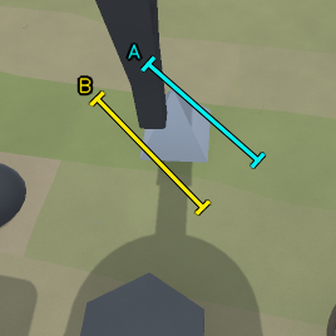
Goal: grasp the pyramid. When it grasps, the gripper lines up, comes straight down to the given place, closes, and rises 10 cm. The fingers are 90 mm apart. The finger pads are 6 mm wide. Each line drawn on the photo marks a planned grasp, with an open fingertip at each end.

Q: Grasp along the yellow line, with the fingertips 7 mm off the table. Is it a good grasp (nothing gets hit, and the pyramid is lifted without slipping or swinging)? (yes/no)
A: no
